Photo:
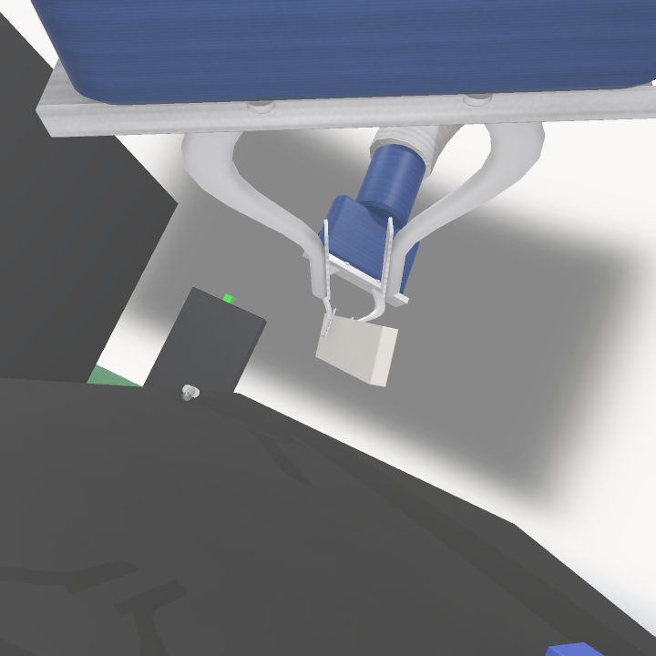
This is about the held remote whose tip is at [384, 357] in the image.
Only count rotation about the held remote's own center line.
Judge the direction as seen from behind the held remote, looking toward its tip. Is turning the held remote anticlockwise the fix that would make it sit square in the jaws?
yes
